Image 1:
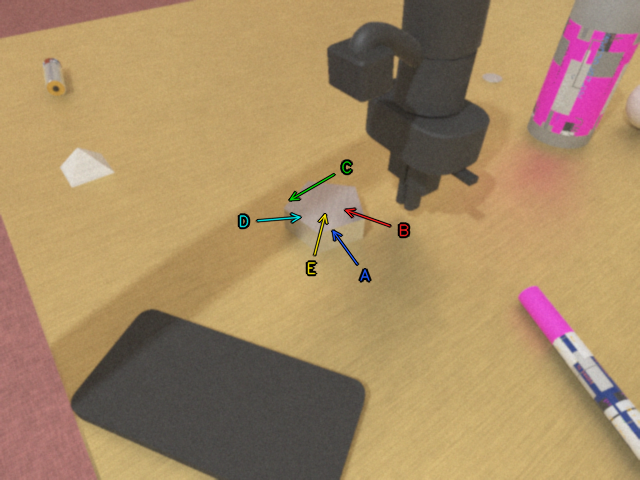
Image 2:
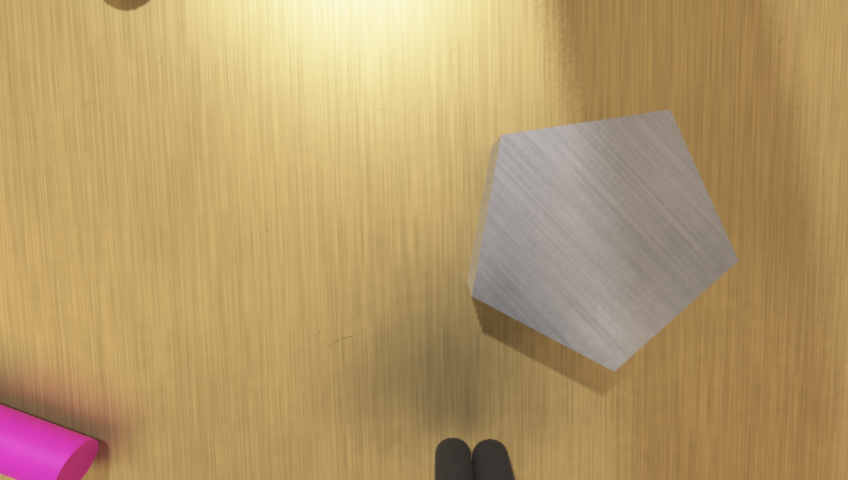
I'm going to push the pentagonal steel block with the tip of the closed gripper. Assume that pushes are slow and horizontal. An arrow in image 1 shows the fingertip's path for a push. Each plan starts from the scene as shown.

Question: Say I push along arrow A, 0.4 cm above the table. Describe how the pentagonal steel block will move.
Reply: It slides along with almost no turn.

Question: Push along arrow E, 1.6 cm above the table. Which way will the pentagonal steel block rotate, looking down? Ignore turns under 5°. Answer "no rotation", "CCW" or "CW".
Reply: no rotation
